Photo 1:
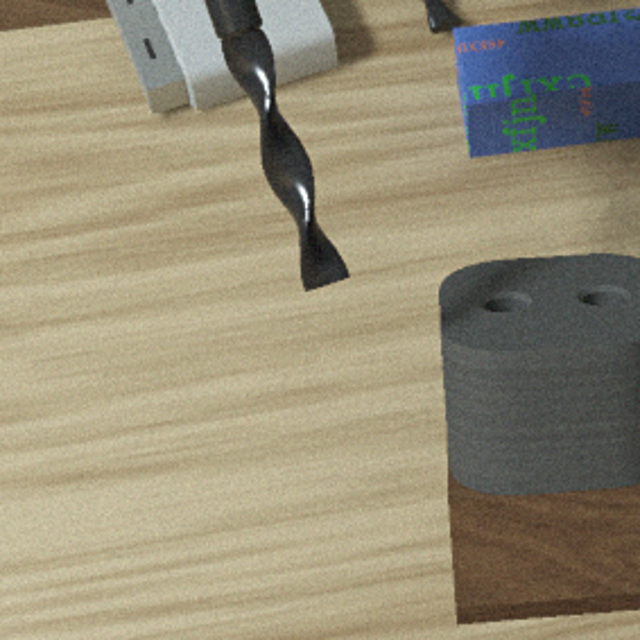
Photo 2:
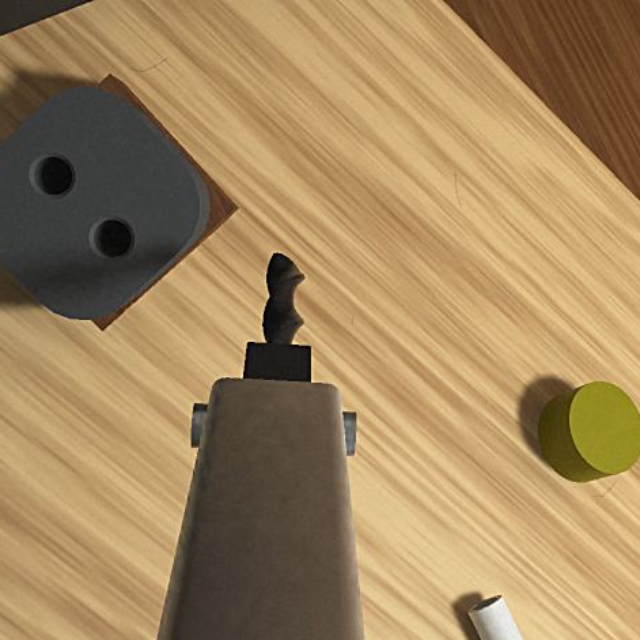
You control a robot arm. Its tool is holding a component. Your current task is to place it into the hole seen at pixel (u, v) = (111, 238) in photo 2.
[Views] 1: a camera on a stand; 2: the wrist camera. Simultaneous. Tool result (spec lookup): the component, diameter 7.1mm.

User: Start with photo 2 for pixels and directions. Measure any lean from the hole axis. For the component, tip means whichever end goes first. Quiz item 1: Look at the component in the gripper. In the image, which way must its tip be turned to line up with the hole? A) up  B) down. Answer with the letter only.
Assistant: B
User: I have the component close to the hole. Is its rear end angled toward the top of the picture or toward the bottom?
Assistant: Bottom
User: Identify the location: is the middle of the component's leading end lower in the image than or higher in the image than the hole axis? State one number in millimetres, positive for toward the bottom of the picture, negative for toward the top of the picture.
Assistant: 5
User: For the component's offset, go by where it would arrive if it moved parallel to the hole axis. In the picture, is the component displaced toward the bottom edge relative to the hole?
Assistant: Yes
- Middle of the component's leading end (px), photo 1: [327, 284]
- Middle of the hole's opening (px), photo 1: [504, 301]
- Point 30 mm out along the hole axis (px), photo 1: [494, 127]
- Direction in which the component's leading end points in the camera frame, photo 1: [0.30, 0.95, 0.12]
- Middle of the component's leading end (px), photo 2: [286, 266]
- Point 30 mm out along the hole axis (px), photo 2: [82, 244]
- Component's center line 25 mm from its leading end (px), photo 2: [283, 328]
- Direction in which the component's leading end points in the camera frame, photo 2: [-0.05, -0.51, 0.86]
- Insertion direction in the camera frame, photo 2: [-0.07, -0.17, 0.98]
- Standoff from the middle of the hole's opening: 14 mm
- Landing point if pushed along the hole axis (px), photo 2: [287, 262]
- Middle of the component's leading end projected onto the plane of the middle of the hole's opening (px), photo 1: [335, 368]
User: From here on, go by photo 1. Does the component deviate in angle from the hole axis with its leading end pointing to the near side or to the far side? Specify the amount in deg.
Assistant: Near side, 16°
